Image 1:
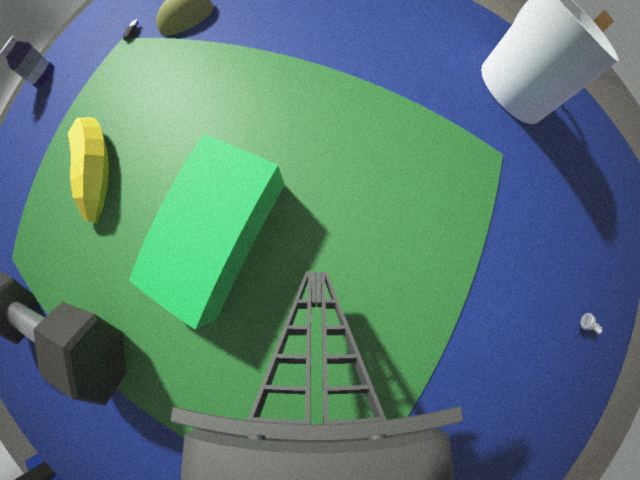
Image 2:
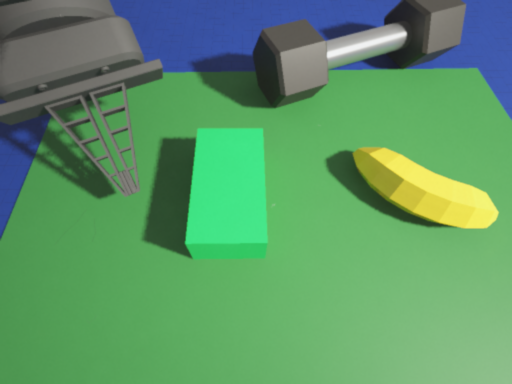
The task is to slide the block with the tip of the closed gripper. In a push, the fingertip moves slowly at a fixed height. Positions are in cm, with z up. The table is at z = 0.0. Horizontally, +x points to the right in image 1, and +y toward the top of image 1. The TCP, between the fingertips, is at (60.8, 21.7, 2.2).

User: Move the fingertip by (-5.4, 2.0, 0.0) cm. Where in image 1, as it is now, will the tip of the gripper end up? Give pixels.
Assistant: (211, 233)

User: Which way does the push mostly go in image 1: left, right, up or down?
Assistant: left

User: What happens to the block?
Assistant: It slides along with almost no turn.
